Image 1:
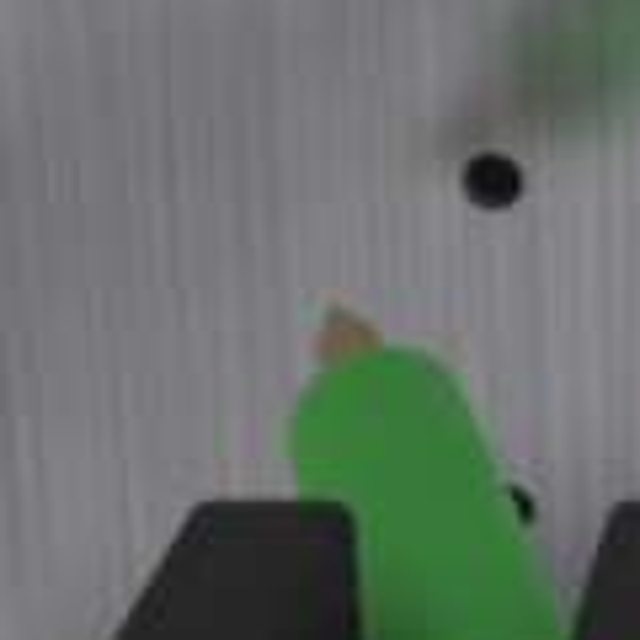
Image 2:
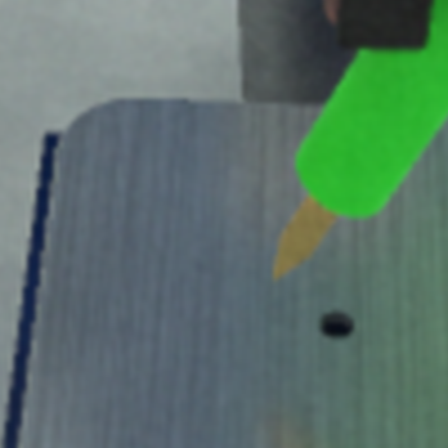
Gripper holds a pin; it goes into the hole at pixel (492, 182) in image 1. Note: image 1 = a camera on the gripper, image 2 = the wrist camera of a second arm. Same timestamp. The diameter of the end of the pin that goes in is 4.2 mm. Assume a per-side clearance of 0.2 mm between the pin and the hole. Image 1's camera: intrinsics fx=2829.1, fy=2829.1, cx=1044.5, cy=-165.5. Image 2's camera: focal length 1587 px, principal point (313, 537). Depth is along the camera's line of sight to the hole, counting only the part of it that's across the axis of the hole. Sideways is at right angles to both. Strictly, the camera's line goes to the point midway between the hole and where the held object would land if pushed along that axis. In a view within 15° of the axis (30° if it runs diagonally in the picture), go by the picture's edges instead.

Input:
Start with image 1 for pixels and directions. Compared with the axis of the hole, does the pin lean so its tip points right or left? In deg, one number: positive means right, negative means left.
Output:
-19
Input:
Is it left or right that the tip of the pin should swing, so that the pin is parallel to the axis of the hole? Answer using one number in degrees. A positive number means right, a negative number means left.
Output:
19
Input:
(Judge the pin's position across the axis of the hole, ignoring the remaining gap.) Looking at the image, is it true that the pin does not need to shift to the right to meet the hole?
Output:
No
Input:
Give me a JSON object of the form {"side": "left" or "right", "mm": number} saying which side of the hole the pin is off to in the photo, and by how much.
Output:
{"side": "left", "mm": 5.6}
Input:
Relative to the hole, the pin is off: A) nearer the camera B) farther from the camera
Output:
B
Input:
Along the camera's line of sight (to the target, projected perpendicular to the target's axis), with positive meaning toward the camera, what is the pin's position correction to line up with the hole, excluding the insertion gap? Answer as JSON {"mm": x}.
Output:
{"mm": 7.3}
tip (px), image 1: (333, 308)
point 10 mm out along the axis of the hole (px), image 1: (465, 238)
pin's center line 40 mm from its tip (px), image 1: (442, 604)
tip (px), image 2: (274, 277)
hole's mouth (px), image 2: (337, 325)
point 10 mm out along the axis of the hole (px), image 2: (342, 273)
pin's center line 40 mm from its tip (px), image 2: (434, 38)
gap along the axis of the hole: 13.1 mm
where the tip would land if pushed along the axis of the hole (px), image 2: (271, 346)
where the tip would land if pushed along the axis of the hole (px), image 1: (378, 230)
